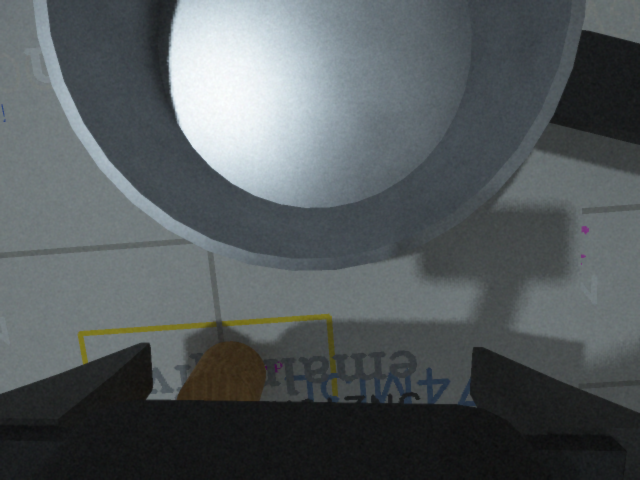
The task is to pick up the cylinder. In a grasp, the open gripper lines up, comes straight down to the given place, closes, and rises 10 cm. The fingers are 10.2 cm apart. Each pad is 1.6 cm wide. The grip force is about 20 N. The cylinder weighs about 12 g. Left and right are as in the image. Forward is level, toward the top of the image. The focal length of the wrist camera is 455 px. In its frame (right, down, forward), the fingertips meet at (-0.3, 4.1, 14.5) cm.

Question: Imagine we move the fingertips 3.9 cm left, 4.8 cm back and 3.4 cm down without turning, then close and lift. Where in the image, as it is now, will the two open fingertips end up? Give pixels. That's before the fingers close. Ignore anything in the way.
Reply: (98, 435) and (343, 439)

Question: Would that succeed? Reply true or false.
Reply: false
